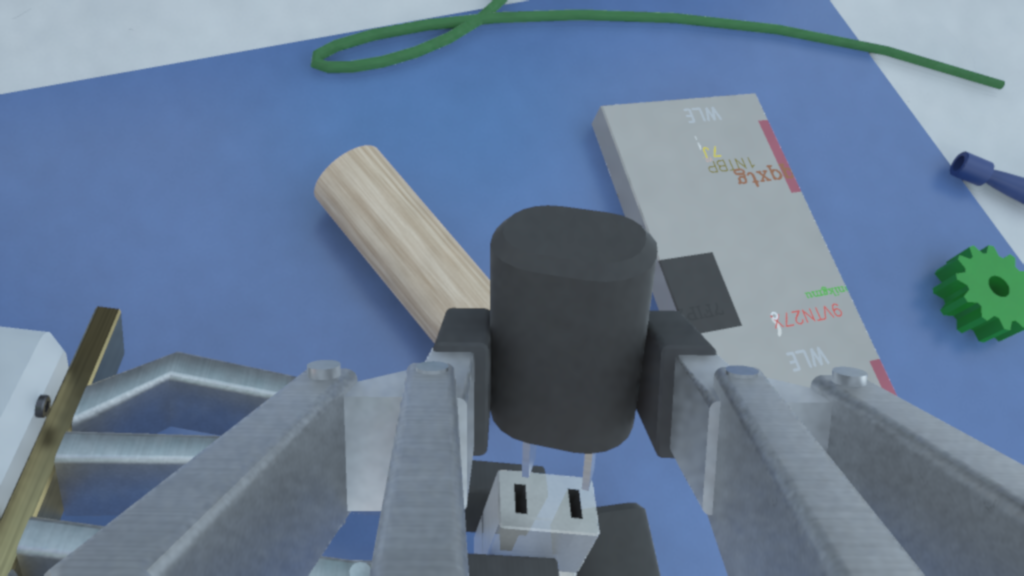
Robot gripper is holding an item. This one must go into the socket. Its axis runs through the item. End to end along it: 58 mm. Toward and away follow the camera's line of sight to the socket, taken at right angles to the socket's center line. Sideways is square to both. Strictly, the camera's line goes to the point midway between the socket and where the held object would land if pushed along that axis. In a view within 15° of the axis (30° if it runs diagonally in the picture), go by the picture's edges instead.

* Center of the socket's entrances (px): (548, 501)
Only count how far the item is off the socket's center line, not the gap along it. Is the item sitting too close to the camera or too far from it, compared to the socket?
Too close
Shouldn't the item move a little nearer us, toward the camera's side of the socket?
No
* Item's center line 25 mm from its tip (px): (564, 382)
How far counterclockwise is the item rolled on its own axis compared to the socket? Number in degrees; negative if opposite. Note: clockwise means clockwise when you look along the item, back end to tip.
-19
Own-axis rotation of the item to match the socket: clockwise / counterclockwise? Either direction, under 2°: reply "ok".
Counterclockwise
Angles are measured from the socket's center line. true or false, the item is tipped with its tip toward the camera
true
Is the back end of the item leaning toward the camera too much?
No
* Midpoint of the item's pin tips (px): (558, 474)
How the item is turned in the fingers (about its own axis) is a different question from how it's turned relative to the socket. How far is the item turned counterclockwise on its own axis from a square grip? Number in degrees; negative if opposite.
-15
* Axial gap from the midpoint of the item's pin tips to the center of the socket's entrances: 14.0 mm
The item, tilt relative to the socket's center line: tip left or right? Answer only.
Right
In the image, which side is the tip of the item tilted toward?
Right
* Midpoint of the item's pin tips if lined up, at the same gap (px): (564, 465)
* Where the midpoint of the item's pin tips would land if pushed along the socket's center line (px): (541, 510)
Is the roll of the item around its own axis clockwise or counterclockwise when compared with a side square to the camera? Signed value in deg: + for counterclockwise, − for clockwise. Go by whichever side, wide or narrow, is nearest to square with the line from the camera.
-9
